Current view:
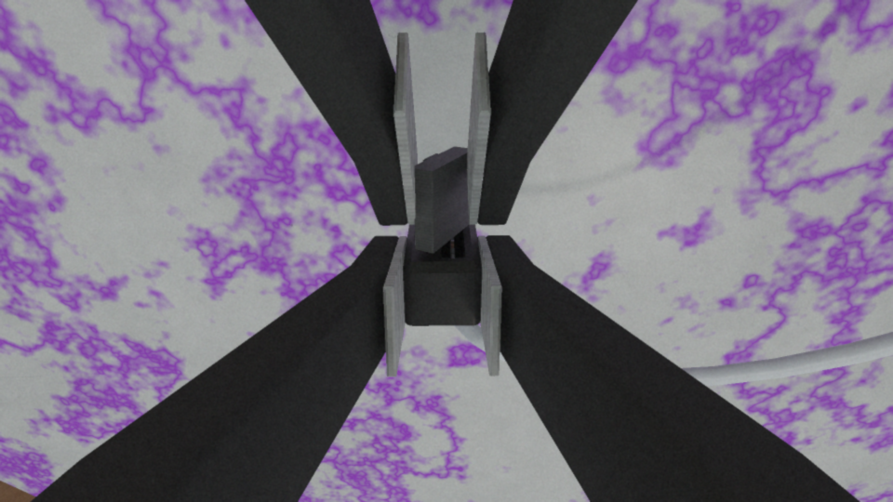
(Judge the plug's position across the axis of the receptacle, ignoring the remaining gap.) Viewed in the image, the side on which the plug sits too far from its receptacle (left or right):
Left
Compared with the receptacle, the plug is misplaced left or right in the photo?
Left
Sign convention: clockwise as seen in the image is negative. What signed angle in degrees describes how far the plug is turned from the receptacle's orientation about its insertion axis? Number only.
-27
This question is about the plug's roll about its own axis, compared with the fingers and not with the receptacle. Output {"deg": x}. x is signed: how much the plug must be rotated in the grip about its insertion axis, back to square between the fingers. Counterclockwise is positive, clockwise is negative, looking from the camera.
{"deg": 27}
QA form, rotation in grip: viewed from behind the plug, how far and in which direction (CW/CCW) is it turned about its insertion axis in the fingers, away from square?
27° CW
